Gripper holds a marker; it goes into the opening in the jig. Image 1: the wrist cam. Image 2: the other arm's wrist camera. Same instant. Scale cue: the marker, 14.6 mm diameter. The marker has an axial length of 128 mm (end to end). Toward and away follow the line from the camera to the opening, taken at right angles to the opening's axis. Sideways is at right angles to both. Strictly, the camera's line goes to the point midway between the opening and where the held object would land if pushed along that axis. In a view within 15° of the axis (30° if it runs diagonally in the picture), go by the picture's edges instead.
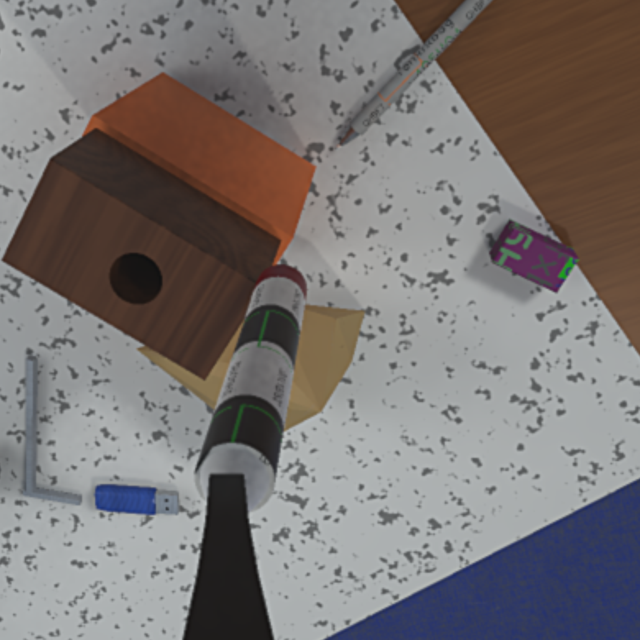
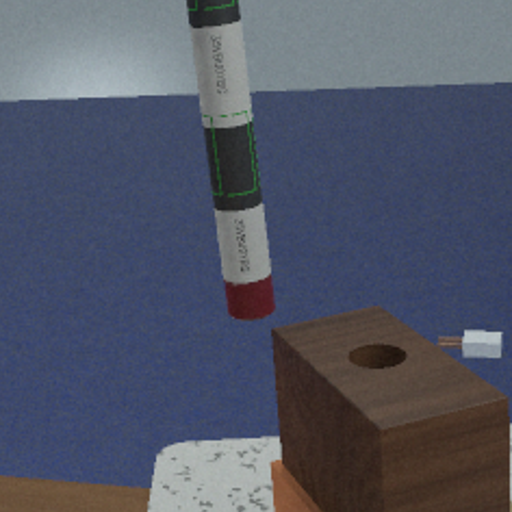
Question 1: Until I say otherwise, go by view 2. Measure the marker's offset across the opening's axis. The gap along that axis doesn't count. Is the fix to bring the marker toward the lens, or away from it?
Toward the lens, 25.8 mm.
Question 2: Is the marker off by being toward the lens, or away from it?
Away from the lens, 25.8 mm.
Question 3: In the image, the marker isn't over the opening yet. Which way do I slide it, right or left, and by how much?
Right, 35.6 mm
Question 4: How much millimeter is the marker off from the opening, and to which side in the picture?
35.6 mm to the left
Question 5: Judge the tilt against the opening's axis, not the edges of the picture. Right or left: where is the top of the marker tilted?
left
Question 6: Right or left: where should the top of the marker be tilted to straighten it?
right
